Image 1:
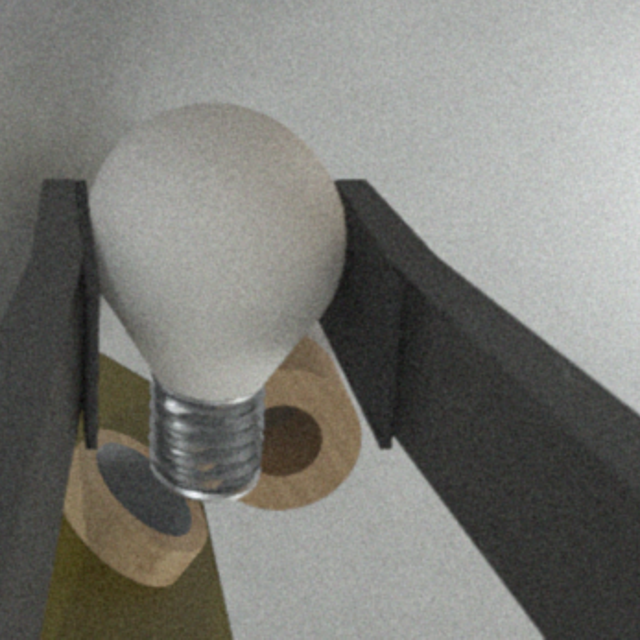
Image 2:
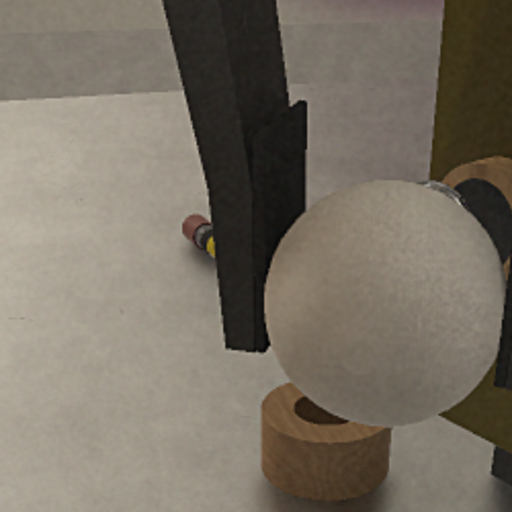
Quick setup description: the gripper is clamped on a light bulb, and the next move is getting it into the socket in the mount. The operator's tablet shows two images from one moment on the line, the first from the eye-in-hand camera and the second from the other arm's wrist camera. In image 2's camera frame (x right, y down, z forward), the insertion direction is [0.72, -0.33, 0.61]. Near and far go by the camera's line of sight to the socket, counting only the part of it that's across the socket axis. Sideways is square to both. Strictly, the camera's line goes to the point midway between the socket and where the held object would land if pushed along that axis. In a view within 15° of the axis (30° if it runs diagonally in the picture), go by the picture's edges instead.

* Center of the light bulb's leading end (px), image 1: (204, 469)
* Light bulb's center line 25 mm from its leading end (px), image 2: (402, 272)
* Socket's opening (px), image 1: (144, 488)
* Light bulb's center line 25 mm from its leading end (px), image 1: (210, 317)
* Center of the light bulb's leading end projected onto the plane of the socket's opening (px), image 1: (173, 508)
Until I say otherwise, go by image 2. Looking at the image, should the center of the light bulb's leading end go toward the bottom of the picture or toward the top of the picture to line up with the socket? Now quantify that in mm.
3.2 mm down
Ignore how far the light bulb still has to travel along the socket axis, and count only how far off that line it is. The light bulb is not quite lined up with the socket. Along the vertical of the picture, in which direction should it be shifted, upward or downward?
Downward
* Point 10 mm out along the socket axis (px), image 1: (181, 439)
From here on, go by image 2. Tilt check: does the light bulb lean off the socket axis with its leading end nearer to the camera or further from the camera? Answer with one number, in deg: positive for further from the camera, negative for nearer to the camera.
+29
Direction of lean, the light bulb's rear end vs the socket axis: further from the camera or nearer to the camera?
Nearer
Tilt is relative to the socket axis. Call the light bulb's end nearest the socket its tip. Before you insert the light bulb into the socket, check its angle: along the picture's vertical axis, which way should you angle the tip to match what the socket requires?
Down
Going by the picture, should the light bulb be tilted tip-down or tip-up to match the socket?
tip-down
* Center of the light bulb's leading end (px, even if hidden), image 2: (428, 223)
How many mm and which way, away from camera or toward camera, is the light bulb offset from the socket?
4.3 mm away from the camera.
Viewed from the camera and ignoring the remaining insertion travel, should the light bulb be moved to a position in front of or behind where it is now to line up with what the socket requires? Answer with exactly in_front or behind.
in_front
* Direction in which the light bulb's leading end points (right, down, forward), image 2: [0.23, -0.50, 0.83]
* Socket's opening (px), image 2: (478, 226)
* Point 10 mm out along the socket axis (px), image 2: (442, 237)
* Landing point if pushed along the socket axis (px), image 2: (456, 214)
